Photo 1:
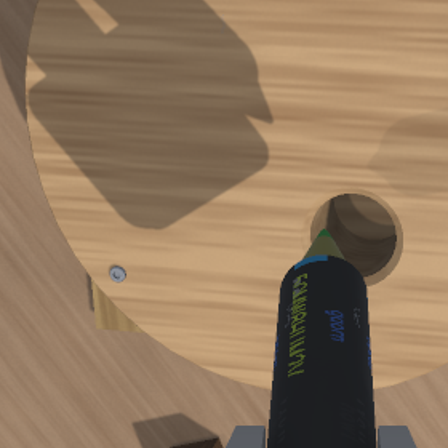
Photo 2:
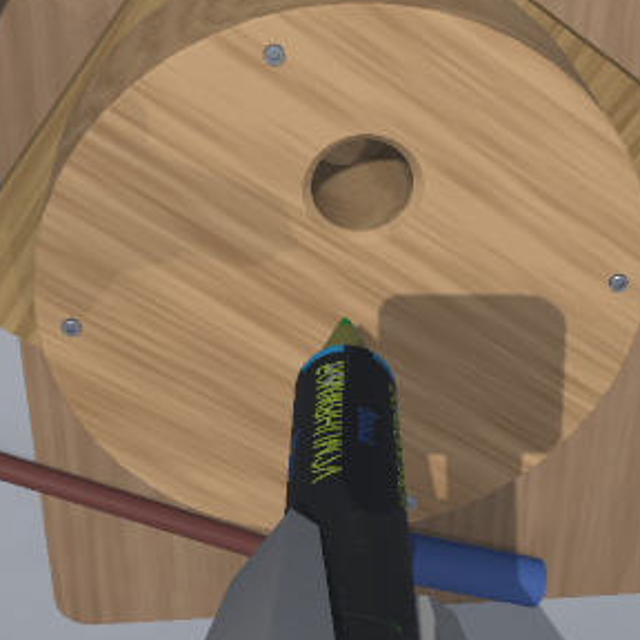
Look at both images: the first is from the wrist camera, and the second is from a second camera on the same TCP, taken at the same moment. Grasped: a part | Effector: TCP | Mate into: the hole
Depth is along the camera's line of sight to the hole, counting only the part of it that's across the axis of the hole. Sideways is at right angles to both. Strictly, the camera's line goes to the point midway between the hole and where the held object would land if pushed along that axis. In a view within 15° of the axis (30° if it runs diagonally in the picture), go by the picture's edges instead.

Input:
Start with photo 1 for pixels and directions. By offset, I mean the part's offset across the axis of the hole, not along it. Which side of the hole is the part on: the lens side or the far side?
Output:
the lens side

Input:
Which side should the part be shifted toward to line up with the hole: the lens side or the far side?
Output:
the far side

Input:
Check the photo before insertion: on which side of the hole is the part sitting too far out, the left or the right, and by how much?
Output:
The left, 6.2 mm

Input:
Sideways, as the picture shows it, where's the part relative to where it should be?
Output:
Too far left

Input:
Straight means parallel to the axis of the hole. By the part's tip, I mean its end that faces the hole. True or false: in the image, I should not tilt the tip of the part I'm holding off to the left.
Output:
True

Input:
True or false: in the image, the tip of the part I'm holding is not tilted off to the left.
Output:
False

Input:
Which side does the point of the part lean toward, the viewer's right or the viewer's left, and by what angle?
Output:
The viewer's left, 12.3°
